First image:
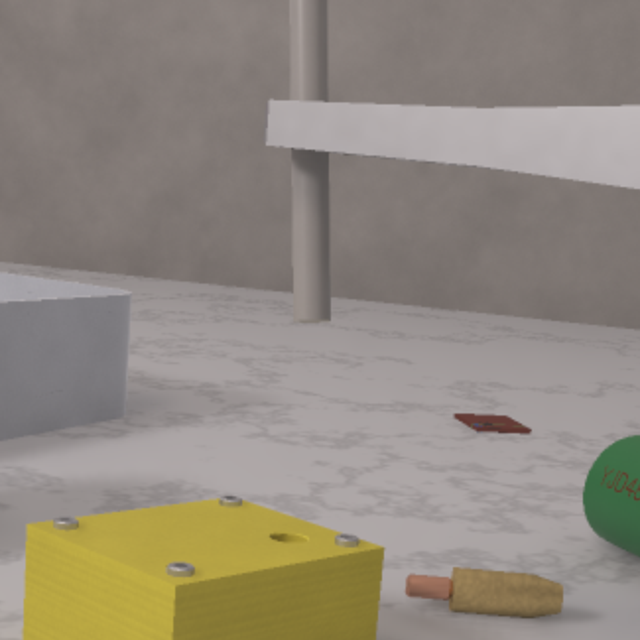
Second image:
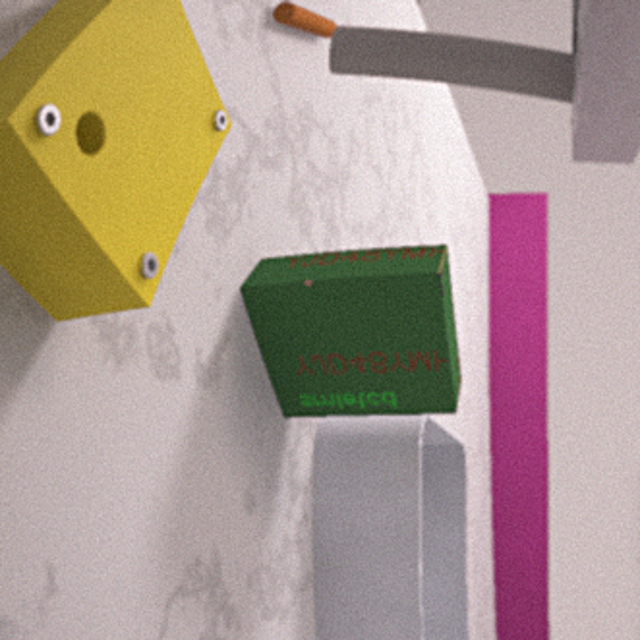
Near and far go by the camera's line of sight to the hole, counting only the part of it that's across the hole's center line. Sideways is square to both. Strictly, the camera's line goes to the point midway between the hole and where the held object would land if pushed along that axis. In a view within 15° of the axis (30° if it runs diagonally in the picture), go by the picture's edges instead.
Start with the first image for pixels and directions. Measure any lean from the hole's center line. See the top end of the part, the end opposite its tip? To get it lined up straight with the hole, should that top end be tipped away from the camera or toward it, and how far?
Toward the camera, 10 degrees.

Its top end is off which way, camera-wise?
Away from the camera.

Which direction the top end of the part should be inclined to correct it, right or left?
It should be inclined to the right.

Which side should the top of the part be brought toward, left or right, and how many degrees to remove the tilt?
Right, 5°

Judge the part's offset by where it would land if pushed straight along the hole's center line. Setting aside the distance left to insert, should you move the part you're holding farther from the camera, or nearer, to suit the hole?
Farther

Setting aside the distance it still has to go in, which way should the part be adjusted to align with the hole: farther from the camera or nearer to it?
Farther

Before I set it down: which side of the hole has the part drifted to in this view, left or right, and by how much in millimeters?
Right, 1 millimeter
